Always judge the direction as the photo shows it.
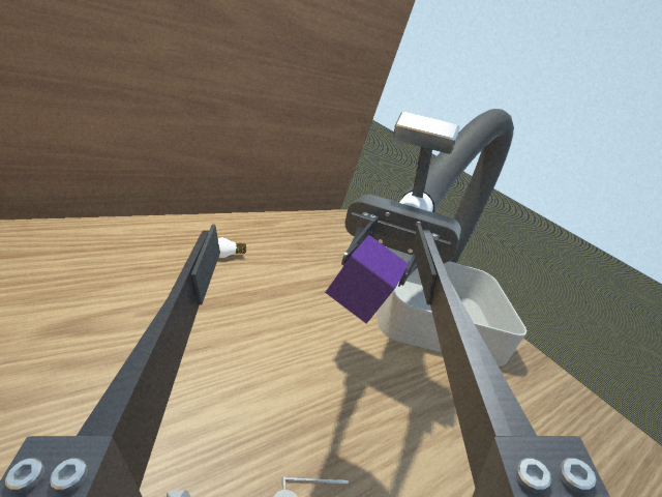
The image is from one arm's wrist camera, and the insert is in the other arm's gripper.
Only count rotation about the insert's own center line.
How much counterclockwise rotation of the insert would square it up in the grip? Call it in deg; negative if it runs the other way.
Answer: 20
